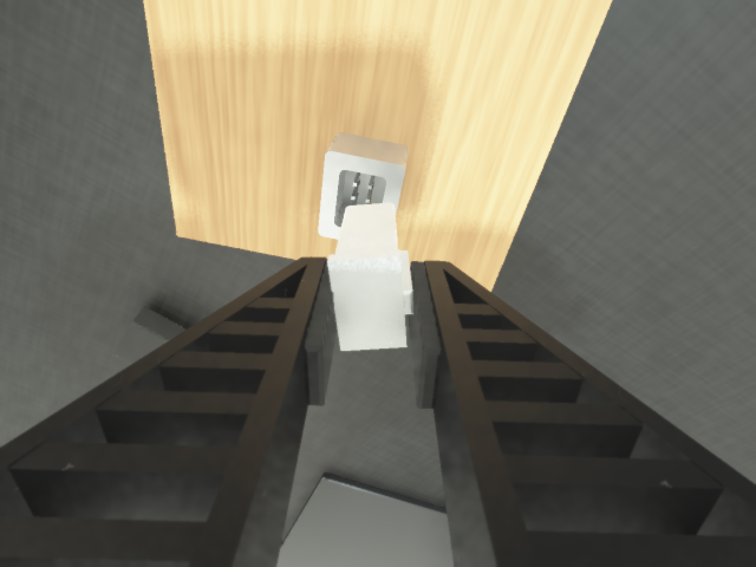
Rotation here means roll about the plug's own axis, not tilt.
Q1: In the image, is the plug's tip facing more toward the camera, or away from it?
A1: Away

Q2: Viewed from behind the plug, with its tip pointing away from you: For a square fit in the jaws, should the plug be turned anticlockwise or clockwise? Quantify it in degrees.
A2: Clockwise, 6°

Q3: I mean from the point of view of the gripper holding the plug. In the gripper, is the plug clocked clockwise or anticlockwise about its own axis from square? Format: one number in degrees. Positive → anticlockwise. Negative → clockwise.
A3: 6
